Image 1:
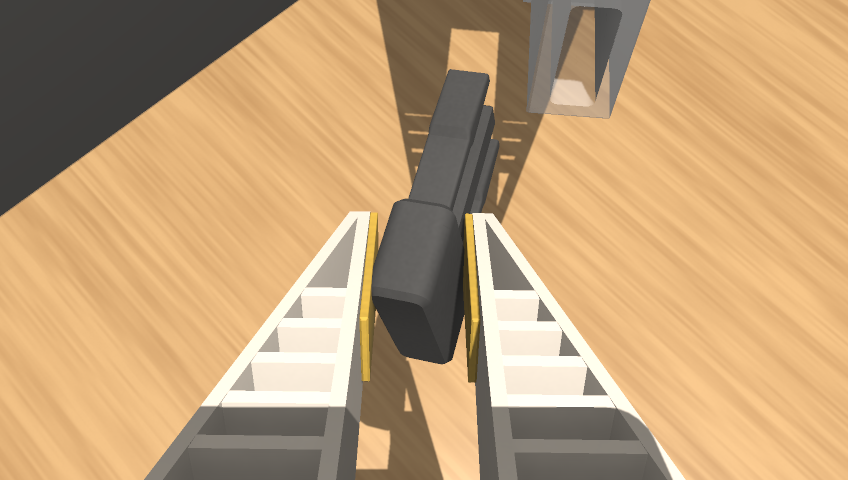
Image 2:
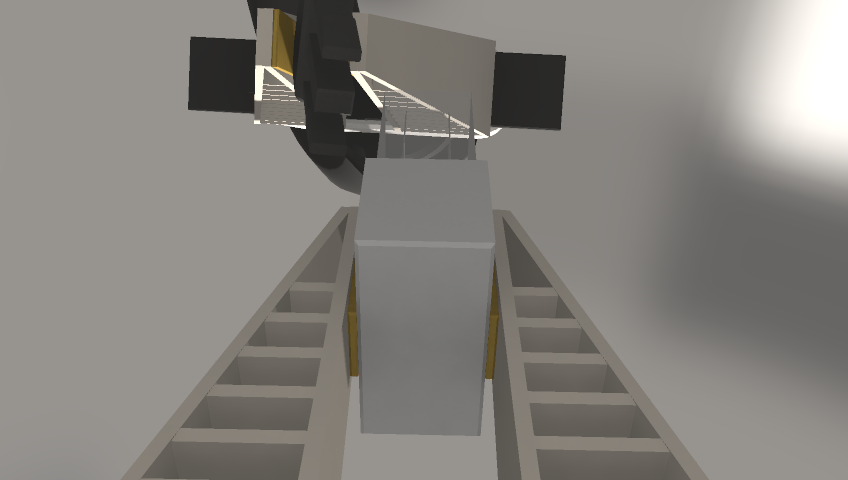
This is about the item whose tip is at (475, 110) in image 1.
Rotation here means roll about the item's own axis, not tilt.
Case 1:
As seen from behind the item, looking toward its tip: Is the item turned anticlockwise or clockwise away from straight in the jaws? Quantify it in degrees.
Anticlockwise, 10°
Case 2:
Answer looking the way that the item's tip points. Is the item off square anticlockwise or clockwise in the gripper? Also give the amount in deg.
Anticlockwise, 10°
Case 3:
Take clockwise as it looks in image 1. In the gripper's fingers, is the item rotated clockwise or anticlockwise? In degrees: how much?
Anticlockwise, 10°
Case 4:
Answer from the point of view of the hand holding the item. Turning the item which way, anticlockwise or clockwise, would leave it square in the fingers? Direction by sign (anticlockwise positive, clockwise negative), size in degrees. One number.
-10
